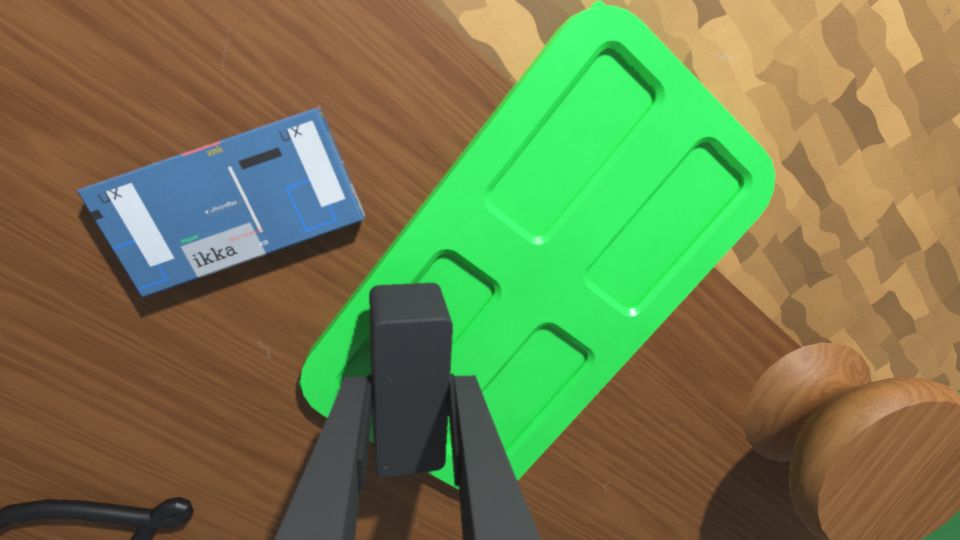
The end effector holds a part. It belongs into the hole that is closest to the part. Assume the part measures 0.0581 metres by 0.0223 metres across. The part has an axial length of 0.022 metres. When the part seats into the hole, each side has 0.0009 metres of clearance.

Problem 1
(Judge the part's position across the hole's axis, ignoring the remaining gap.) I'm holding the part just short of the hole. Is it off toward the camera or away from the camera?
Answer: It's off away from the camera.
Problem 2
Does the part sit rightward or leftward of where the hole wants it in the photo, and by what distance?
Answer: Leftward, 4.9 mm
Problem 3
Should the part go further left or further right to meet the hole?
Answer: right
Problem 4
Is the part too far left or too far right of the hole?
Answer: left
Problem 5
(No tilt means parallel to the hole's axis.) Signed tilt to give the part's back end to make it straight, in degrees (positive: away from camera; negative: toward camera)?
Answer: -7°
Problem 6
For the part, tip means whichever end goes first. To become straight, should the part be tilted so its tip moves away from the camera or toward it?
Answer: It should be tilted so its tip moves away from the camera.
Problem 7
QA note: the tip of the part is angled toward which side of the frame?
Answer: Left
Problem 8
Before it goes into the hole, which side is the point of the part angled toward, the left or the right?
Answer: It's angled toward the left.
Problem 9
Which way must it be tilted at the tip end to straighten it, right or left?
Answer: right
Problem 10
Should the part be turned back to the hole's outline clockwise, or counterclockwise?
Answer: clockwise
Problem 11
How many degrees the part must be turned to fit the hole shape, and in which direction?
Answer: 37° clockwise
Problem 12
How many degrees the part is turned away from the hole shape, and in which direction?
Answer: 37° counterclockwise
